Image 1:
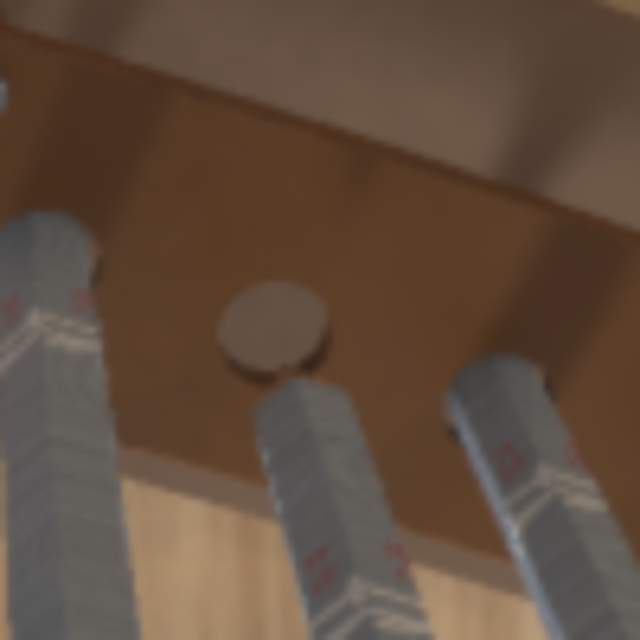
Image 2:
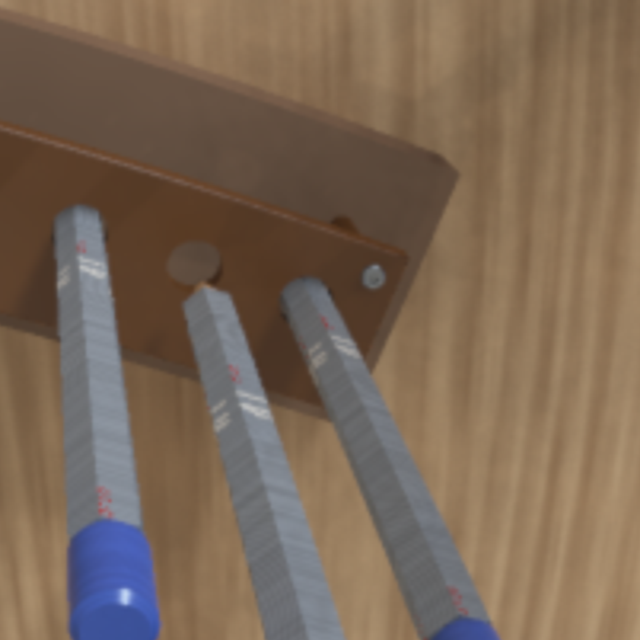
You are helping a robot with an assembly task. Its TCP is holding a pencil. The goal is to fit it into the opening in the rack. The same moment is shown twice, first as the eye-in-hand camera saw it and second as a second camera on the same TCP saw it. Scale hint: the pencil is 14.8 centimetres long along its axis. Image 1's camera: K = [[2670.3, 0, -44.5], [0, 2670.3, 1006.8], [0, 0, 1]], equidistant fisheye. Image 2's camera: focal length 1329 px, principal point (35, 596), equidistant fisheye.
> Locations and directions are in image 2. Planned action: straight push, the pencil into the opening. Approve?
Yes. It's lined up and straight, so guide it straight in.
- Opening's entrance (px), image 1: (275, 335)
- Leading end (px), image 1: (286, 368)
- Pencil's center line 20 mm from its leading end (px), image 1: (314, 456)
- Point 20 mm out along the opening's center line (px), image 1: (301, 417)
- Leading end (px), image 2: (199, 282)
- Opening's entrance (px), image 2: (195, 267)
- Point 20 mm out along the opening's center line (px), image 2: (208, 309)
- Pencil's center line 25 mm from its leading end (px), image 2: (217, 339)
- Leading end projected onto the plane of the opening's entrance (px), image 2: (194, 266)
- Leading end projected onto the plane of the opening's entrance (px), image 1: (276, 336)

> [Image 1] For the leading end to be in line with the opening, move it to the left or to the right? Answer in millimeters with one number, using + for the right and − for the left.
-0.1
